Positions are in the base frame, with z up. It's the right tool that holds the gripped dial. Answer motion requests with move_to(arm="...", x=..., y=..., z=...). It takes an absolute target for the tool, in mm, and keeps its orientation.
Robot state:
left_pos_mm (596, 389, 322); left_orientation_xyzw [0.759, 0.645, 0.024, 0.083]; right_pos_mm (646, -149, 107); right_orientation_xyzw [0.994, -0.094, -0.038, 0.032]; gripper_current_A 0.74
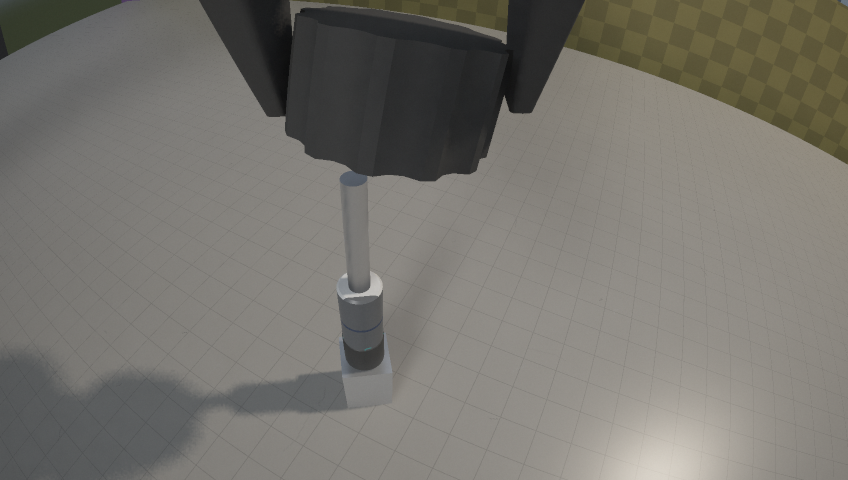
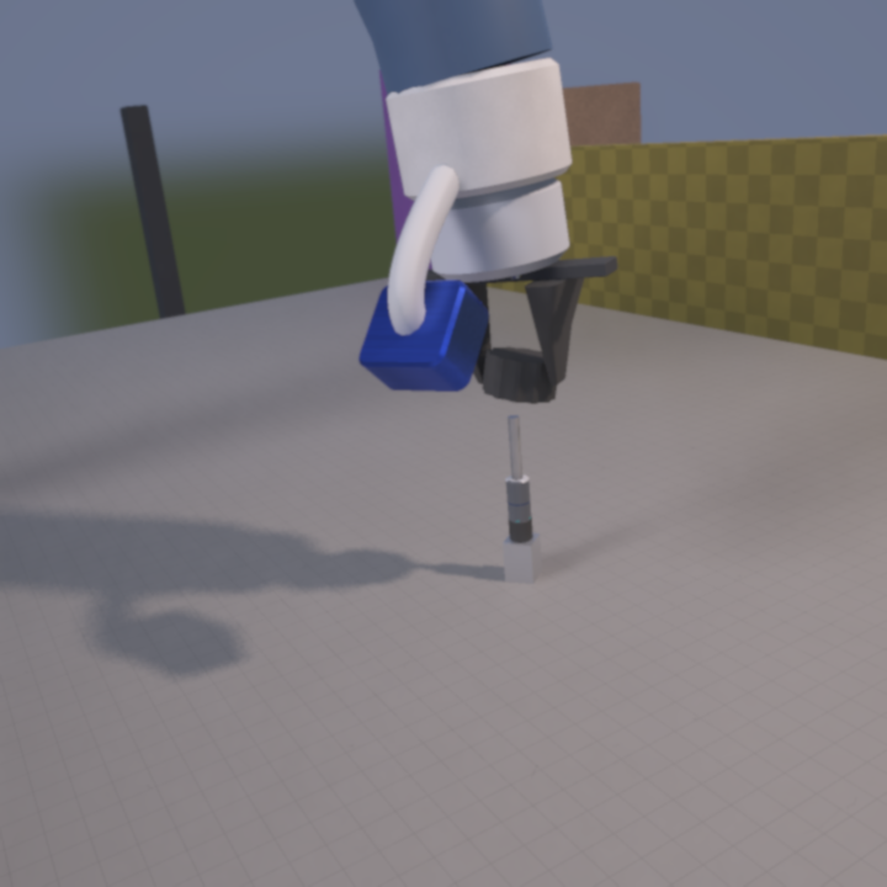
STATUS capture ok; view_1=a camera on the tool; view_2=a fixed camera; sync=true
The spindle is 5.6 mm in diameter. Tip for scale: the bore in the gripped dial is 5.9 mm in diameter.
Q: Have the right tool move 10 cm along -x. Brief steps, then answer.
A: Now at (646, -149, 107)
Move by (-100, 0, 0)
x: 646 - 100 = 546
y: -149 + 0 = -149
z: 107 + 0 = 107
=> move_to(arm="right", x=546, y=-149, z=107)
